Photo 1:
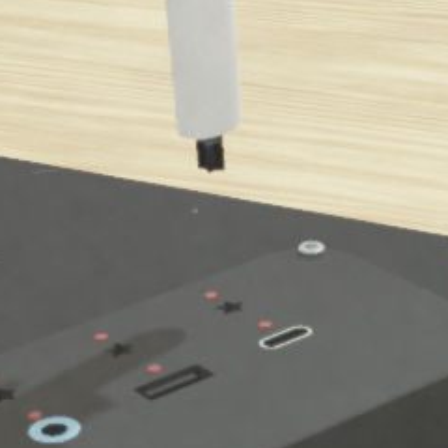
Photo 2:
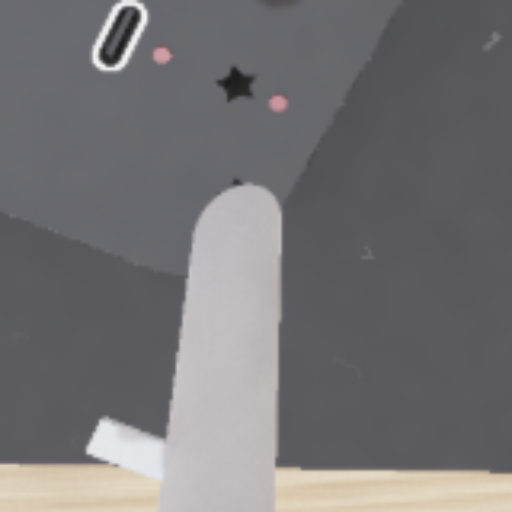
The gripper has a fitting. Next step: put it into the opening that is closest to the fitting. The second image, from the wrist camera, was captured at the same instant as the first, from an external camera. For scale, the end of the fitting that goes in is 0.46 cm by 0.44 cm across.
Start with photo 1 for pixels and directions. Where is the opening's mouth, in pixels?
(230, 307)
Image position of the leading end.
(212, 167)
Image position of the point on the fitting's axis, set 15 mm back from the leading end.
(206, 81)
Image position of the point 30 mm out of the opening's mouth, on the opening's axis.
(218, 139)
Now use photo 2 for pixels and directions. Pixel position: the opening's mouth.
(237, 84)
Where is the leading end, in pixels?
(240, 195)
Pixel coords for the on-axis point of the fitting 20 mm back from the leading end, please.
(231, 306)
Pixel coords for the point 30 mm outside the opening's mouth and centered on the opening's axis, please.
(233, 231)
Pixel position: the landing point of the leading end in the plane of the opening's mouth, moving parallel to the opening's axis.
(242, 73)
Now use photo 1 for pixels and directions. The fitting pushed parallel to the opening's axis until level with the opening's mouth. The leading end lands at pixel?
(223, 310)
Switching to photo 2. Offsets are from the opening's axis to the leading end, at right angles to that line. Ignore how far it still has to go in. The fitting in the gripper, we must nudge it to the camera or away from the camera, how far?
Away from the camera, 1.5 mm.
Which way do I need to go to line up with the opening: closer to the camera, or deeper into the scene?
Deeper into the scene.
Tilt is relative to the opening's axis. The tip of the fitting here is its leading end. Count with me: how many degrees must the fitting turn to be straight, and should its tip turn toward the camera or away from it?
4 degrees, toward the camera.
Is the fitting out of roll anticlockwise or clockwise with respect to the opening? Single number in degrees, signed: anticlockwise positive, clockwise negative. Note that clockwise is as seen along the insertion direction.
1
